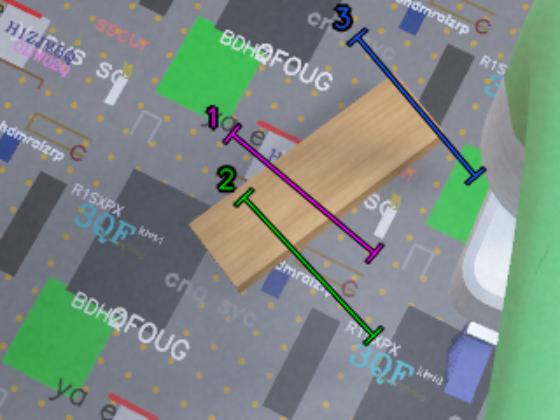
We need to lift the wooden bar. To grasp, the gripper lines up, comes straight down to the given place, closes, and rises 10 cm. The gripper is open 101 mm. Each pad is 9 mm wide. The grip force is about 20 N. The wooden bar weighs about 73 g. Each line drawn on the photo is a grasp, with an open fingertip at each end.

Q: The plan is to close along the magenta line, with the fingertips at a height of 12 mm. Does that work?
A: Yes
